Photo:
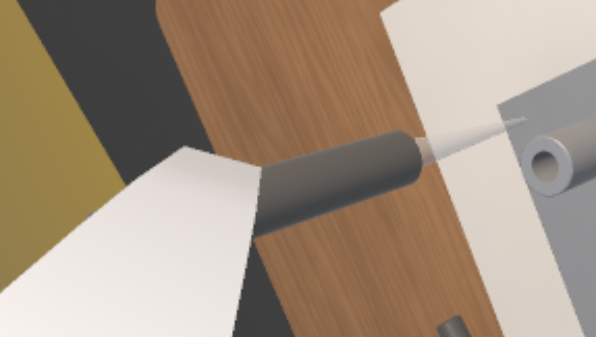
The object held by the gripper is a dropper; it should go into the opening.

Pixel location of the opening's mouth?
[545, 166]
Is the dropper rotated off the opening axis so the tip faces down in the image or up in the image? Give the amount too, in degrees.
0 deg
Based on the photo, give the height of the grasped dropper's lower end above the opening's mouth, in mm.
0.2
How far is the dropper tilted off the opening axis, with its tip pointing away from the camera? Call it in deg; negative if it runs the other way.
0
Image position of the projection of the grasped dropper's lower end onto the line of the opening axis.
[544, 166]
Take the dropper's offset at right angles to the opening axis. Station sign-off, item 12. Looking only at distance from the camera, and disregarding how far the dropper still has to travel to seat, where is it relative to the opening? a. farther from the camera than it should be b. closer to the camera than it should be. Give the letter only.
a
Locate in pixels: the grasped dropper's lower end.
[525, 120]
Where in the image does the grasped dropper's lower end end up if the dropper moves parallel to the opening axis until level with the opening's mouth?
[525, 119]
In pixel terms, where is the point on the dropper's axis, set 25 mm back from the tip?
[465, 138]
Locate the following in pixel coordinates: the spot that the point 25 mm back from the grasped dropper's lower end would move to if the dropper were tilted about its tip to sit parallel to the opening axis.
[465, 138]
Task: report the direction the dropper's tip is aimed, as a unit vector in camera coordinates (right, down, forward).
[0.61, -0.27, 0.74]
